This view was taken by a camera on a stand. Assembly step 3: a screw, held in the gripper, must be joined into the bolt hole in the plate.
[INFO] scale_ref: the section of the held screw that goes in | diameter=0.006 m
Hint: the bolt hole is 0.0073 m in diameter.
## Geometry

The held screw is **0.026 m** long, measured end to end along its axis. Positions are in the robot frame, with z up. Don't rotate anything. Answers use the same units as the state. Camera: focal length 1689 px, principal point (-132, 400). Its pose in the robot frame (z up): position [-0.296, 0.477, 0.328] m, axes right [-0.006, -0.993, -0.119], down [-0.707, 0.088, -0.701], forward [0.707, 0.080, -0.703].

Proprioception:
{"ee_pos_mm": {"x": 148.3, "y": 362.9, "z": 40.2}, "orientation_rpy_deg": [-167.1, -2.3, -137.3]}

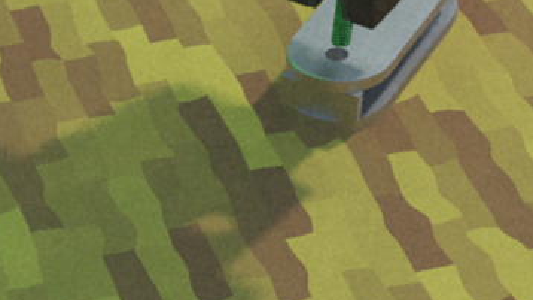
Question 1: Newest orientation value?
[-167.1, -2.3, -137.3]
